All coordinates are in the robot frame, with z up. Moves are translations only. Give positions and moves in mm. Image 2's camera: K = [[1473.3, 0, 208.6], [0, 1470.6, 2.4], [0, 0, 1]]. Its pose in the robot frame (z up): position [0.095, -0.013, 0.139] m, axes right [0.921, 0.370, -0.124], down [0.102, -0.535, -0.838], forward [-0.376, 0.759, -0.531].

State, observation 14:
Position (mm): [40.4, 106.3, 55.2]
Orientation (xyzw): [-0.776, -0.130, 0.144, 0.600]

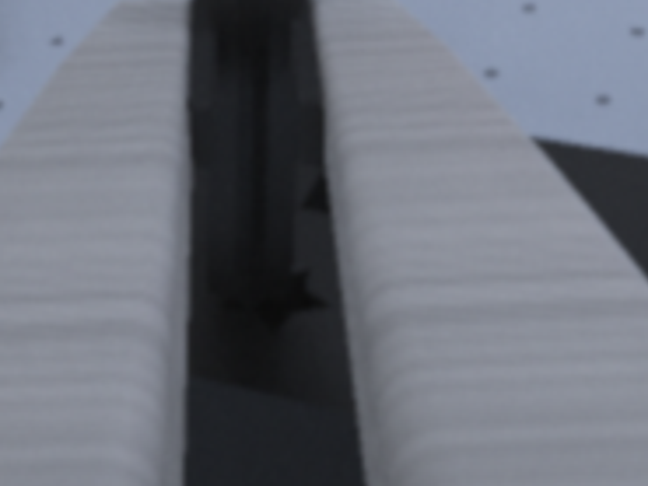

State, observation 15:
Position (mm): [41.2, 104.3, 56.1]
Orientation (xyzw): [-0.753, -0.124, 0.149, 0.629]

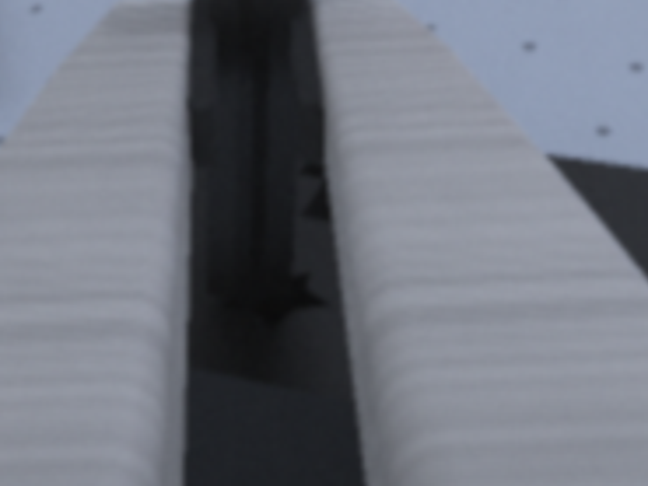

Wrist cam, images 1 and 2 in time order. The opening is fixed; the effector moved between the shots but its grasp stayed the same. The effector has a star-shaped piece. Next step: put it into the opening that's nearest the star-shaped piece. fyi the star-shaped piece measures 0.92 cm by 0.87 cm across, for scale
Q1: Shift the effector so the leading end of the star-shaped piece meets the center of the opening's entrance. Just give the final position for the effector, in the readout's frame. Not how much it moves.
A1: [44.1, 104.2, 55.6]

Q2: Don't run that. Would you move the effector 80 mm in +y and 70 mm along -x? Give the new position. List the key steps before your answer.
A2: Now at [41.2, 104.3, 56.1]
Move by [-70.0, 80.0, 0.0]
x: 41.2 - 70.0 = -28.8
y: 104.3 + 80.0 = 184.3
z: 56.1 + 0.0 = 56.1
Answer: [-28.8, 184.3, 56.1]

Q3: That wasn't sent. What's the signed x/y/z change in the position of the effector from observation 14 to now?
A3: [0.8, -2.0, 0.9]

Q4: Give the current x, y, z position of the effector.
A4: [41.2, 104.3, 56.1]
